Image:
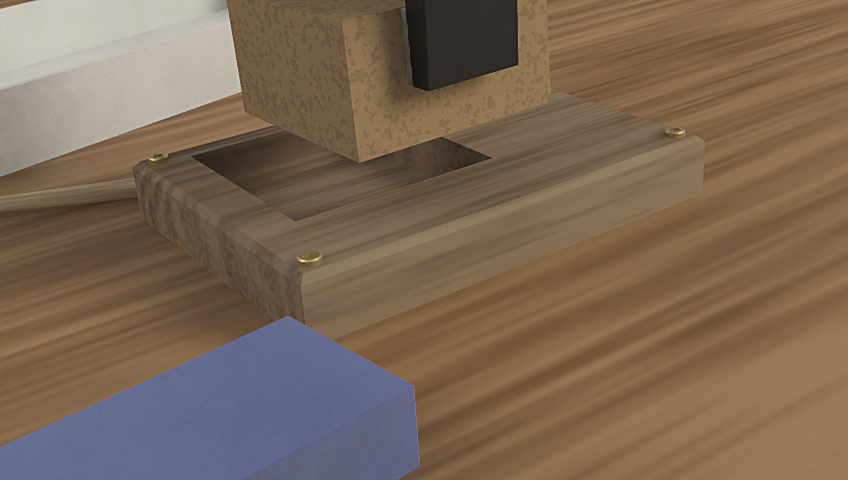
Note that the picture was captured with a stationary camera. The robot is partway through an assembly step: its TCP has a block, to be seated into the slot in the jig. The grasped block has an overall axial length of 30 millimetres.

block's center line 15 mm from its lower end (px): (387, 44)
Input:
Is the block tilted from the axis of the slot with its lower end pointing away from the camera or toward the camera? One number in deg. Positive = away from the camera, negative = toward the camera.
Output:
-1.1
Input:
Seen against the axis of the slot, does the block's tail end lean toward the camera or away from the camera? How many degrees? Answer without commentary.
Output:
1.1 degrees away
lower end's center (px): (393, 106)
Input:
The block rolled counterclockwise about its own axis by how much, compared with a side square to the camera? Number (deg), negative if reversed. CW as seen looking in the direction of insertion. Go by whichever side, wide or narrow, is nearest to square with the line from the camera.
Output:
32.0
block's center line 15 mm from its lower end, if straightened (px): (389, 45)
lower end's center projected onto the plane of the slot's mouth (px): (399, 178)
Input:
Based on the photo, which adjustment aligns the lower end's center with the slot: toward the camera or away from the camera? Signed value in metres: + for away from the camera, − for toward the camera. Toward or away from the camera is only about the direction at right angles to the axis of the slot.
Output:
0.0180
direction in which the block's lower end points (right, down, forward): [0.09, 0.91, 0.41]
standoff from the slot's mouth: 0.0183 m
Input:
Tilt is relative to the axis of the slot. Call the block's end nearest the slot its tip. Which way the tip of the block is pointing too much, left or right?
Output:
It points too much to the right.
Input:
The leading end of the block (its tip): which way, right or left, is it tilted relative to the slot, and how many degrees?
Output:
Right, 1.7°
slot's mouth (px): (337, 157)
